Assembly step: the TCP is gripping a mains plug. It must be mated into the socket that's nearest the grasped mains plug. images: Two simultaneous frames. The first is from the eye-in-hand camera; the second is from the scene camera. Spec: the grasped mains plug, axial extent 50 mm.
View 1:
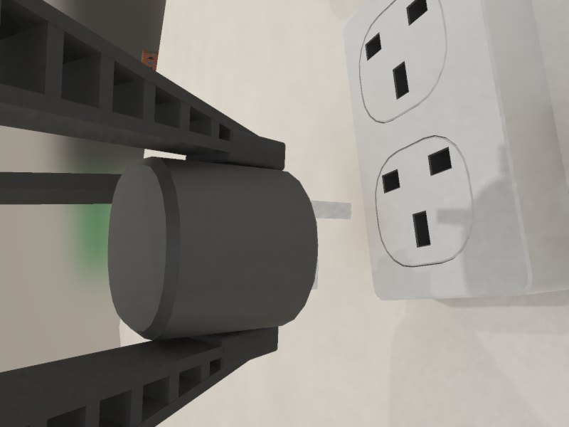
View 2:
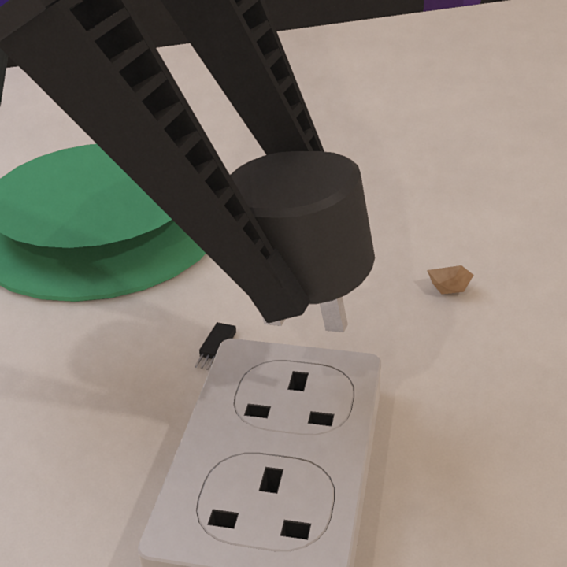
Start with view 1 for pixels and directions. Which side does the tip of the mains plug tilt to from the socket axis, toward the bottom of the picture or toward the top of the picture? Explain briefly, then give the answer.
Tip at [315, 245]
30 mm back along its center line: [215, 245]
If it were straight, that would be at [207, 251]
The difference has a component of 5.8 px toward the top of the picture
At about 4.16 px/mm, that's 5.8 / 4.16 = 1.4 mm
Its rear end leans asin(1.4 / 30) = 3° that way, so its tip points toward the bottom of the picture
So: down

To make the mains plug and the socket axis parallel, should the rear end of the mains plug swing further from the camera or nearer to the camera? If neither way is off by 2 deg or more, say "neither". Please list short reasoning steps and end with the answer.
If it were straight, the mains plug would be seen about 62° from end-on
It's seen about 52° from end-on
Its rear end leans 62 - 52 = 10° nearer to the camera, so its tip points further from the camera
So: further

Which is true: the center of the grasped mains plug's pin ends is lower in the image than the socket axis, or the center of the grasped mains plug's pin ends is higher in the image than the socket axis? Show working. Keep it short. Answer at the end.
Tip at [315, 245], socket at [417, 203]
Gap along the axis ≈ 31.7 mm
Pushed straight in, it lands at [408, 241]
Its miss has a component of 36.9 px toward the bottom of the picture
Scale that way ≈ 3.39 px/mm
Offset = 36.9 / 3.39 = 10.9 mm
So: lower

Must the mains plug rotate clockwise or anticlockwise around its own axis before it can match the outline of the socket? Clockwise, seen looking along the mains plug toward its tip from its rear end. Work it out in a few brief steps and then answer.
Across its tip, its midline runs from [314, 288] to [317, 203]
Matched to the socket, that would run from [319, 288] to [312, 204]
So it's rolled about 11° clockwise
So: anticlockwise

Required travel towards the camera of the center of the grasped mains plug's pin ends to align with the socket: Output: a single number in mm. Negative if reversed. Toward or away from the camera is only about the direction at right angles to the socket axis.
4.6

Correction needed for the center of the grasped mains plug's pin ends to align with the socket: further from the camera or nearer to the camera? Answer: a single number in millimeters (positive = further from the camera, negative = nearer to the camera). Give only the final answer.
-4.6

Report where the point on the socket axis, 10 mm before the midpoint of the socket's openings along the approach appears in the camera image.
[389, 204]

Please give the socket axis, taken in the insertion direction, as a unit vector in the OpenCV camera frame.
[0.91, -0.02, 0.42]

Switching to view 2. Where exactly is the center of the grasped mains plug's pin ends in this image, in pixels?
[315, 307]

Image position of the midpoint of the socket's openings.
[294, 395]

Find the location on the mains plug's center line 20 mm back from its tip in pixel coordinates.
[304, 258]

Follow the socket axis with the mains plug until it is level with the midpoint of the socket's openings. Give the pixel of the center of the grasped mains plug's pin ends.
[316, 378]

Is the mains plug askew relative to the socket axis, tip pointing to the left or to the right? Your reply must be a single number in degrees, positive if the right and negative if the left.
10

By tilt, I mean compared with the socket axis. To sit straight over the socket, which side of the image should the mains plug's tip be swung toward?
Left
